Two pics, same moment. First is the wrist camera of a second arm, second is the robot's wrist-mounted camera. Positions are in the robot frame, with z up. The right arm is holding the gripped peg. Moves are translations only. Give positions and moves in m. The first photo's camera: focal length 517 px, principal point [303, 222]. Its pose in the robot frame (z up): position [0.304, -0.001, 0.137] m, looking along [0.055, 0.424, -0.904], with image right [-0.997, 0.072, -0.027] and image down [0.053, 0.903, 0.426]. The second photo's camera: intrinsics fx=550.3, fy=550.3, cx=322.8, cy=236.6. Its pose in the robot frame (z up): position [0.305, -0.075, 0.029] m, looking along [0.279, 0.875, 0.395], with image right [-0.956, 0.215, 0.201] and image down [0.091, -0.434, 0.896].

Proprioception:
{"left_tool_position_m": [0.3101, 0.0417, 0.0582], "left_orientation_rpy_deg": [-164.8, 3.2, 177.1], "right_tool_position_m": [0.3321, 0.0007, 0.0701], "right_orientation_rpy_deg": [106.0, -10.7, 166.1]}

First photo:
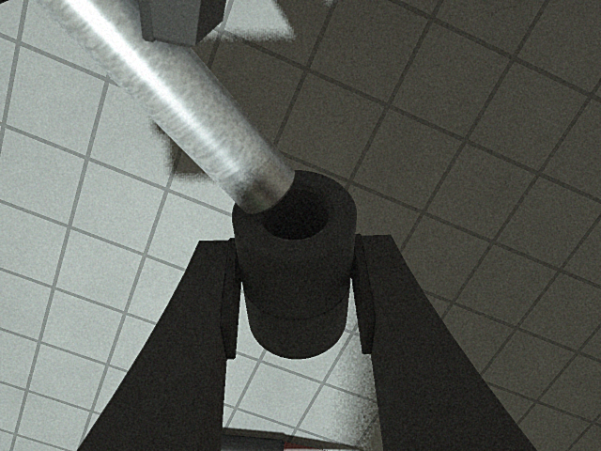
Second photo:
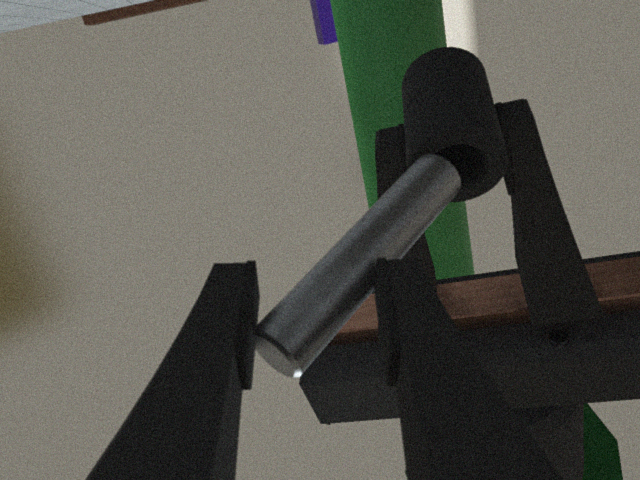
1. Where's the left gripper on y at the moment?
0.0417

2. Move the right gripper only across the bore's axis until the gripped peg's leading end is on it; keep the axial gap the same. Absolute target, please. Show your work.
Now at [0.3321, 0.0007, 0.0701]
Move by [-0.0036, 0.0008, 0.0013]
x: 0.3321 - 0.0036 = 0.3285
y: 0.0007 + 0.0008 = 0.0015
z: 0.0701 + 0.0013 = 0.0714
=> [0.3285, 0.0015, 0.0714]
